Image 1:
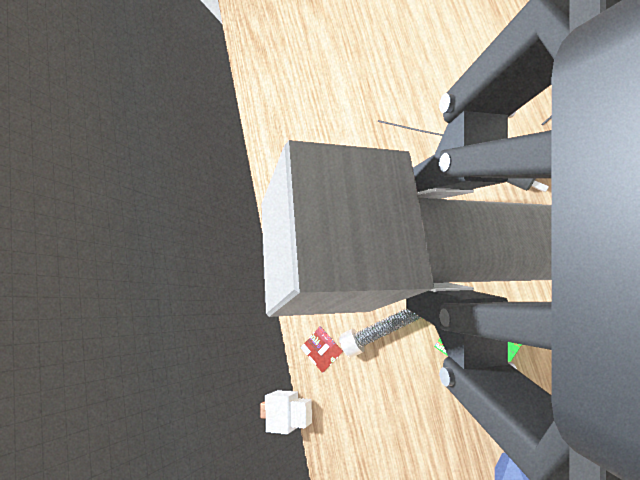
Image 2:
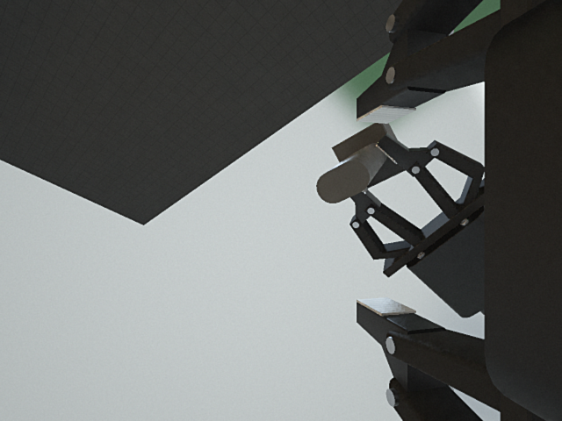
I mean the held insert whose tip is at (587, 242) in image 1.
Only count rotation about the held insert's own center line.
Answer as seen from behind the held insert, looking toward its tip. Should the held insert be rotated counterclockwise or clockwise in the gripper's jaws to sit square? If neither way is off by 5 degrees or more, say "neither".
clockwise

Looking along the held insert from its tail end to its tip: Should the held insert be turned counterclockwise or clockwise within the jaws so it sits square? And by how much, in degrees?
18 degrees clockwise
